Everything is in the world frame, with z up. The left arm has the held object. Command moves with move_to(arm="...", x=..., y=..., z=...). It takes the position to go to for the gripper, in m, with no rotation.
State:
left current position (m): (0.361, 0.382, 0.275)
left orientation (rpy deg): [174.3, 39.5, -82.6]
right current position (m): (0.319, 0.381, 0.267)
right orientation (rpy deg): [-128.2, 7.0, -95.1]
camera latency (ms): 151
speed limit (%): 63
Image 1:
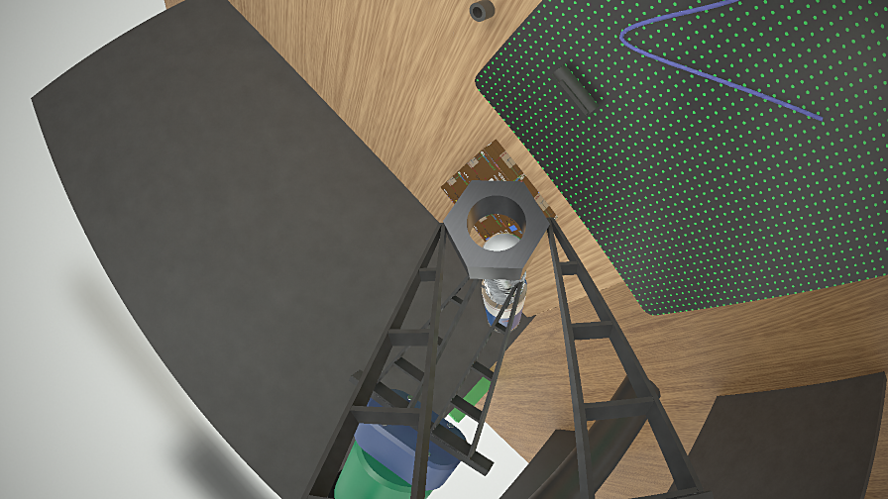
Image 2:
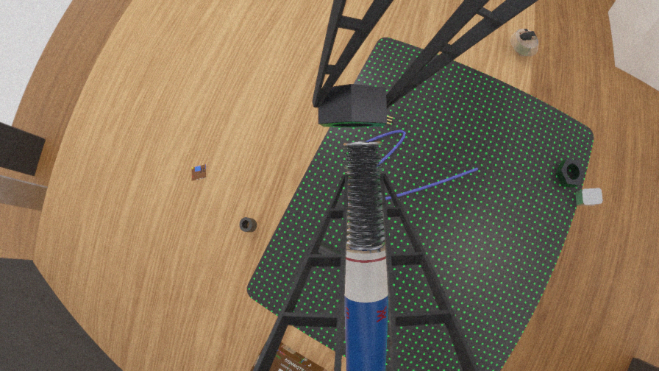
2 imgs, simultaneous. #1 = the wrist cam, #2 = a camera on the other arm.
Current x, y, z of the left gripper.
(0.361, 0.382, 0.275)
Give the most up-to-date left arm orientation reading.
[174.3, 39.5, -82.6]
